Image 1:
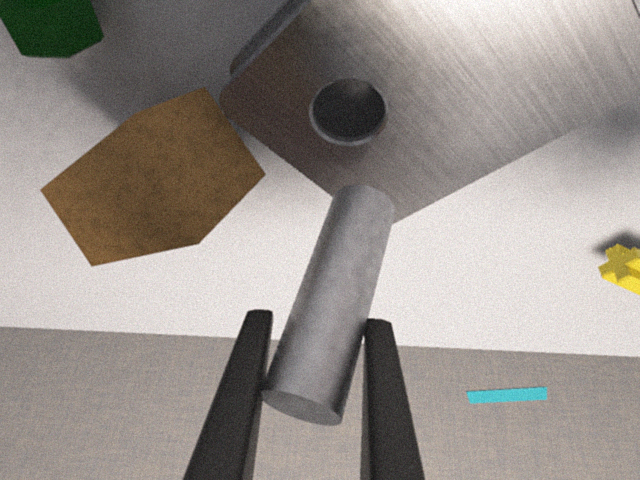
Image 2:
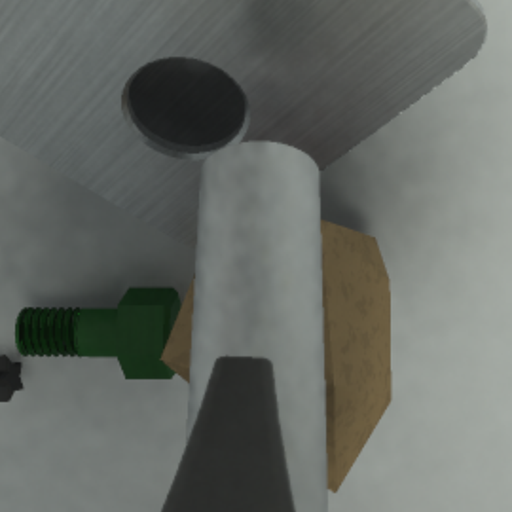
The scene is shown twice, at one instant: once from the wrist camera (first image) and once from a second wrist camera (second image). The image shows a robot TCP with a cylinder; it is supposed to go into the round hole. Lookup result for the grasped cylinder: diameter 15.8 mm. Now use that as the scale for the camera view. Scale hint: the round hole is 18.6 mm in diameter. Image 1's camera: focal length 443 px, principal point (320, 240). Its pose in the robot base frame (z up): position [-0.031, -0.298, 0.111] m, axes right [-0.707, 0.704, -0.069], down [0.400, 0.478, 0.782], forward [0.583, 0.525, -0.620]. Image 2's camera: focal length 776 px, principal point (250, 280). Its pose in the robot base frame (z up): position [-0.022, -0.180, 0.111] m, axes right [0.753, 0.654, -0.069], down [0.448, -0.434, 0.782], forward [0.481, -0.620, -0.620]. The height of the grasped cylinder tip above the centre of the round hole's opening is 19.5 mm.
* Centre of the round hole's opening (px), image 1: (348, 114)
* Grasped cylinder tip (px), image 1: (363, 207)
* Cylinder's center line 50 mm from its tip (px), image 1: (300, 407)
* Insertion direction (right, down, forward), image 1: [0.07, -0.78, 0.62]
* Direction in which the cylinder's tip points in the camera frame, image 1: [0.29, -0.77, 0.57]
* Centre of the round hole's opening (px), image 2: (185, 111)
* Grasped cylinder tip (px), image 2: (259, 176)
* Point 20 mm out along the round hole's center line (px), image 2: (168, 204)
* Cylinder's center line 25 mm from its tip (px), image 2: (257, 353)
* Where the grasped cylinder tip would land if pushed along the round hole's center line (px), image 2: (267, 84)
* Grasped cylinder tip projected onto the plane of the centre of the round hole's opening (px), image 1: (363, 155)
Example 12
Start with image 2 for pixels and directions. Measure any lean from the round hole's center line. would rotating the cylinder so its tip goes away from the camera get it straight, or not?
yes
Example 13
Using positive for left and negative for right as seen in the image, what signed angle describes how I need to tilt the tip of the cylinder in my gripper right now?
-5°
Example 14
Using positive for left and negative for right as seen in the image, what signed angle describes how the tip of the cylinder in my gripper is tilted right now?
5°
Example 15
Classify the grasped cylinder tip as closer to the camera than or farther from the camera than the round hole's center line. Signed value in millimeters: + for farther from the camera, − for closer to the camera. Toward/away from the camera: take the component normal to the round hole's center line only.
-7
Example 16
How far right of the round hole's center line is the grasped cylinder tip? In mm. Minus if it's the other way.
12
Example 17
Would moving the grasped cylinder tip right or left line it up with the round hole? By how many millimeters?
Left, 12 mm
